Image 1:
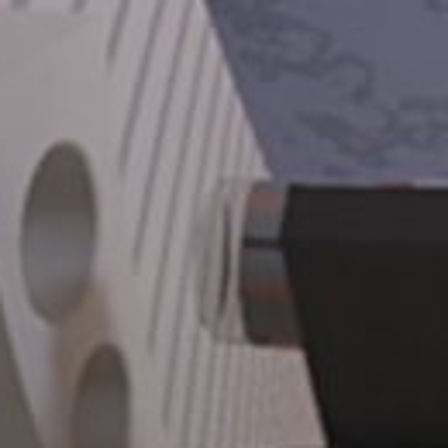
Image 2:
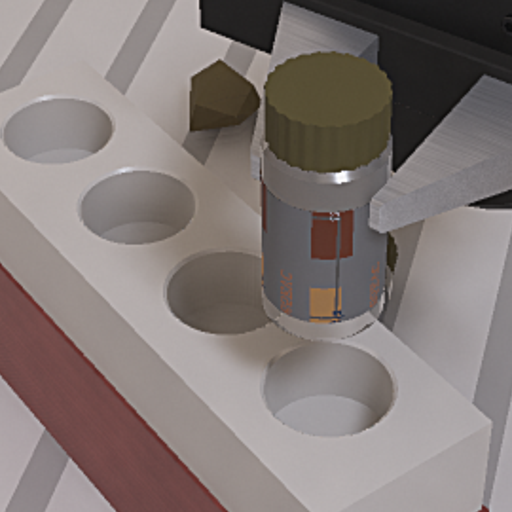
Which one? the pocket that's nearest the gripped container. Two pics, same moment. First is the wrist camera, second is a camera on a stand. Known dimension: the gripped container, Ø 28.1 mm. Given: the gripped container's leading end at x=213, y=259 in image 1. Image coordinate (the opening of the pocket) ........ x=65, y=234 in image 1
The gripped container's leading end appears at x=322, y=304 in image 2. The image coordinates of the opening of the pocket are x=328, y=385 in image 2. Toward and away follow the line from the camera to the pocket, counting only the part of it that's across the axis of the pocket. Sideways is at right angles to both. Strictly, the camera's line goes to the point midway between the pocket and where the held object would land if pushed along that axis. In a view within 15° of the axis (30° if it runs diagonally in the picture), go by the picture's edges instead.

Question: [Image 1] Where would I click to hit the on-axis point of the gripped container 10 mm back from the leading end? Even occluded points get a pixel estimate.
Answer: x=273, y=263
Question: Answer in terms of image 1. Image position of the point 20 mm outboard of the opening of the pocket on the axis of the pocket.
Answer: x=176, y=248
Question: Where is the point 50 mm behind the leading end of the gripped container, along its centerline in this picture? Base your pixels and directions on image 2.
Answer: x=326, y=132
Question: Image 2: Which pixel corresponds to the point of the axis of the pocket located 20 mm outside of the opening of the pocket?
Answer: x=330, y=326
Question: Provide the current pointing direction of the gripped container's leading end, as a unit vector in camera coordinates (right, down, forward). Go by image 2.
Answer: [0.01, 0.76, 0.65]
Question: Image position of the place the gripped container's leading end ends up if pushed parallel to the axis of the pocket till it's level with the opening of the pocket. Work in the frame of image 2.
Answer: x=320, y=382
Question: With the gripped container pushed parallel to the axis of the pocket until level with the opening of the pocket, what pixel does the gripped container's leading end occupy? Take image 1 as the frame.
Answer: x=68, y=242
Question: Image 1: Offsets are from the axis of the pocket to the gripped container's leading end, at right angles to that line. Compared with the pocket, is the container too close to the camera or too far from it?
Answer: Too far
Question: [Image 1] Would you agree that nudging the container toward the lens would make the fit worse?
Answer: No
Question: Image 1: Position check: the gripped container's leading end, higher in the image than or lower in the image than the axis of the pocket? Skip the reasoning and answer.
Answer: Lower
